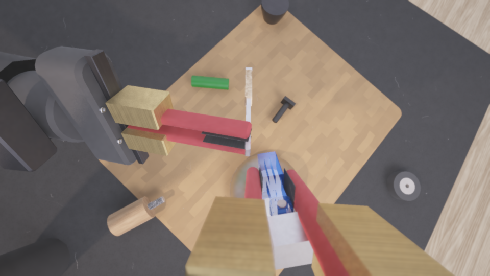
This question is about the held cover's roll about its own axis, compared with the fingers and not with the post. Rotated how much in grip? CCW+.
+9°
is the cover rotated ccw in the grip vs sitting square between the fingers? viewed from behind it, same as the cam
yes
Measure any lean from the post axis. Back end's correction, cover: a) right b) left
b
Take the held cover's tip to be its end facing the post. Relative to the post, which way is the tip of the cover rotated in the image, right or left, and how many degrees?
Left, 7 degrees
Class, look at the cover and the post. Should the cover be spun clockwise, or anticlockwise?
clockwise
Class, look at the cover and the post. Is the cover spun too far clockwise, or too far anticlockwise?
anticlockwise
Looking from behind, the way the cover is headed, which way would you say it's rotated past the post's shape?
Counterclockwise.
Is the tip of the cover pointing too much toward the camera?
No
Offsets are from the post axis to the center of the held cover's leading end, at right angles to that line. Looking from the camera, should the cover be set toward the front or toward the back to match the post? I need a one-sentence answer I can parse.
It should be set toward the front.
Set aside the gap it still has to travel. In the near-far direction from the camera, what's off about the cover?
It's too far from the camera.
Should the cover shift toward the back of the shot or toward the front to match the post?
Toward the front
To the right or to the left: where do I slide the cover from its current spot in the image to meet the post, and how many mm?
To the left, 14.5 mm
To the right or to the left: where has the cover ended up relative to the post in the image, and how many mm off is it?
To the right, 14.5 mm
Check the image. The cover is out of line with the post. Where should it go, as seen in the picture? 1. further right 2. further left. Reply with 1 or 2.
2
